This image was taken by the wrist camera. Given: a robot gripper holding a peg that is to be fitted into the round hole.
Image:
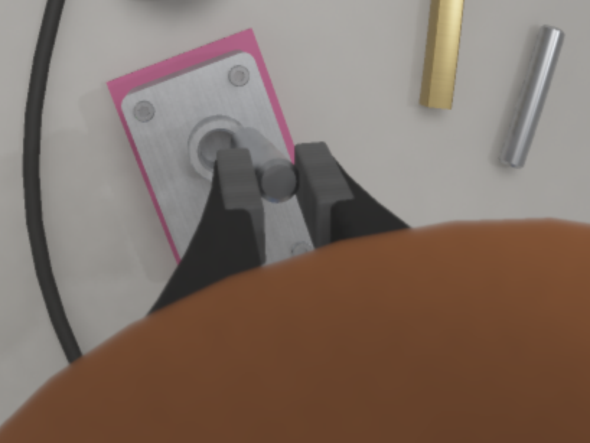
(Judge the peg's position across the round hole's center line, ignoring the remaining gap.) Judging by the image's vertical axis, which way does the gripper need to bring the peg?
Down

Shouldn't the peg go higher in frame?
No

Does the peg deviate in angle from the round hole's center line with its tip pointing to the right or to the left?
left

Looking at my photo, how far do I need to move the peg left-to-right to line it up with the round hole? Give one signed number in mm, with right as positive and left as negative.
-6.6 mm

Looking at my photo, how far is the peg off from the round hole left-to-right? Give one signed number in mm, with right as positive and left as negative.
+6.6 mm

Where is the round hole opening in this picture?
(220, 151)

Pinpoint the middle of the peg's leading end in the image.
(247, 144)

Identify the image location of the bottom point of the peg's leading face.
(246, 157)

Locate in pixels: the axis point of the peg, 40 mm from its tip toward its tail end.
(272, 174)

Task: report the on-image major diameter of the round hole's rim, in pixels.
40 px

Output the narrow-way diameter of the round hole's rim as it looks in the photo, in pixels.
39 px

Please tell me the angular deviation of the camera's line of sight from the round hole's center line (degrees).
10 degrees

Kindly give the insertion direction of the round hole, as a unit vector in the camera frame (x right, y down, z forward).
[0.00, -0.13, 0.99]

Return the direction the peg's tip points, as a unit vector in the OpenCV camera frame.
[-0.05, -0.12, 0.99]

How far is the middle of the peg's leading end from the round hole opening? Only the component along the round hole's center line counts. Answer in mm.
Can't tell exactly when looking along the axis: about 0 to 18 mm. A side view would settle it.

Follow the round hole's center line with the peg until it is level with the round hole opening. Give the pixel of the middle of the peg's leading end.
(245, 141)
